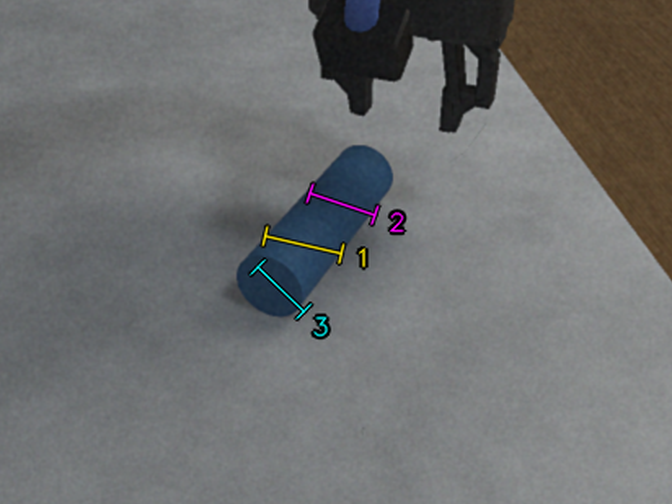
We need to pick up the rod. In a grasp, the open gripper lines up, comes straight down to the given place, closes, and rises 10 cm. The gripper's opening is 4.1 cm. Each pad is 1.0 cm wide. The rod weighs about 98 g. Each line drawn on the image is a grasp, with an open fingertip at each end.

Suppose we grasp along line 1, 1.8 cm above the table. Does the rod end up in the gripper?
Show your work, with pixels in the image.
Open fingertips: (265, 236) and (341, 253)
Way in: clear.
The fingers overlap it by 1.7 cm from their tips.
Width at the pads: 3.4 cm
Once gripped, the pads press on it about 5° from head-on.
Weight: about 98 g
Center of mass: (321, 223), 2.2 cm horizontally from the middle of where it's gripped
The pads can hold that.
Answer: Yes
